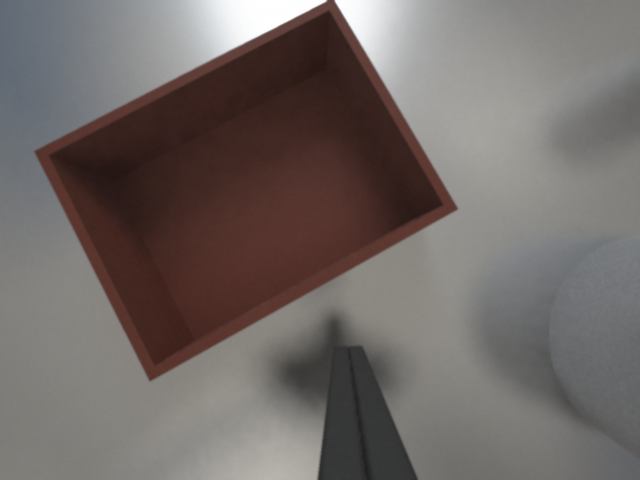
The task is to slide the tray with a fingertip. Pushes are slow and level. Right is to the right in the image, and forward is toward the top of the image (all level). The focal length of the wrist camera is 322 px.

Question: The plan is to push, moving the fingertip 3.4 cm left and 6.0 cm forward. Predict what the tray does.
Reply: It slides along with almost no turn.
